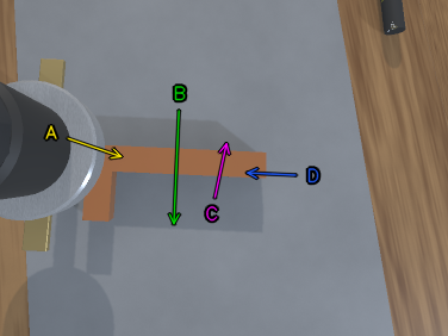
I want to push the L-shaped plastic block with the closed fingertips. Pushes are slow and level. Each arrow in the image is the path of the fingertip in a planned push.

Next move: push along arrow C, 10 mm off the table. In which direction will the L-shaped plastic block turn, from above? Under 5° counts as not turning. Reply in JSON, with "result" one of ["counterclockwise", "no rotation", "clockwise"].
{"result": "counterclockwise"}
